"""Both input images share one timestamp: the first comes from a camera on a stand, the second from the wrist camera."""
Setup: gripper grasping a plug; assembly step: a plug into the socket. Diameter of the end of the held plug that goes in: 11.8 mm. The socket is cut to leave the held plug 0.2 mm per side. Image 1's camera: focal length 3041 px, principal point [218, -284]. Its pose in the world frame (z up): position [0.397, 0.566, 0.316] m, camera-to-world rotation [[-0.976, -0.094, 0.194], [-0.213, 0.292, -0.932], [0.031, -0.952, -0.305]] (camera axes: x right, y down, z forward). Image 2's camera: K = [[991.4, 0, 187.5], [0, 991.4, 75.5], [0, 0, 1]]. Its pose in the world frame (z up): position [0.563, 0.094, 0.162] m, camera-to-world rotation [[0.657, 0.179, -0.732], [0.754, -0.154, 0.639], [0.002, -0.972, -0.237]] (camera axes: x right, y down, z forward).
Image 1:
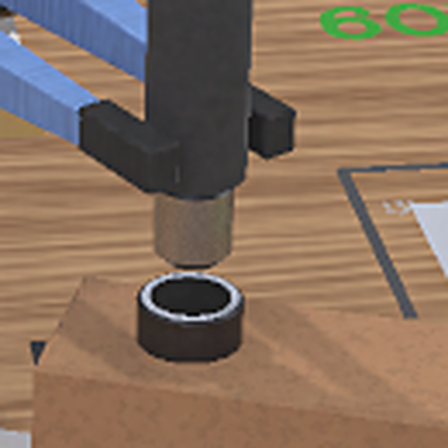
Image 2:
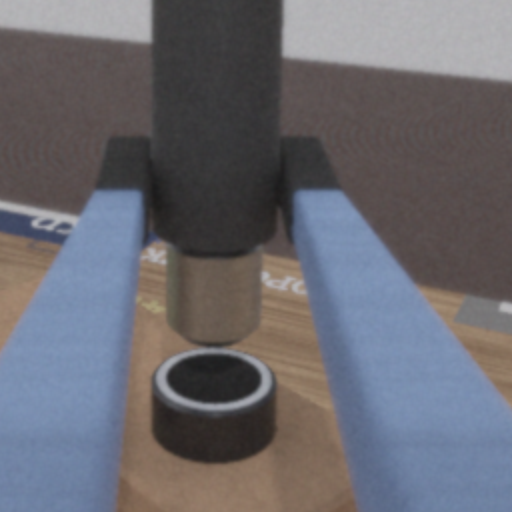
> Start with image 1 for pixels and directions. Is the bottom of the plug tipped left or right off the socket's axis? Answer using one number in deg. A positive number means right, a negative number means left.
0
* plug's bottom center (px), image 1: [192, 257]
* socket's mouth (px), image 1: [190, 296]
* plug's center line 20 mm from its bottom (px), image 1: [195, 134]
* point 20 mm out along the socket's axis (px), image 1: [194, 174]
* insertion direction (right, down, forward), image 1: [-0.03, 0.95, 0.31]
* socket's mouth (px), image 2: [213, 377]
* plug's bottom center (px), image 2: [213, 331]
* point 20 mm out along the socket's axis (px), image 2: [215, 229]
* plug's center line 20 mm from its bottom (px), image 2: [215, 179]
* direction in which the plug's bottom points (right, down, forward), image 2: [0.00, 0.97, 0.24]
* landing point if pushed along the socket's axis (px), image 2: [213, 377]
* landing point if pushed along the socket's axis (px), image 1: [191, 296]
